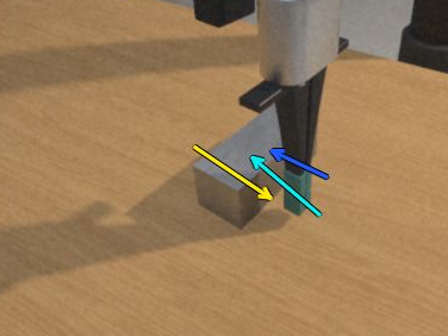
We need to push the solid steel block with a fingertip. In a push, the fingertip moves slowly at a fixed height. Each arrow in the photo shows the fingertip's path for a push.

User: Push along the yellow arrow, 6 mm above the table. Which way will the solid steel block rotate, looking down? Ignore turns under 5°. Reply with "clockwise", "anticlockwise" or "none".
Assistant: anticlockwise

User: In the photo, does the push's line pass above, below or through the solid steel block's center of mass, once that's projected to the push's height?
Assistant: Below it

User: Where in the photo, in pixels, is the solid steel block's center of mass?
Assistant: (260, 159)
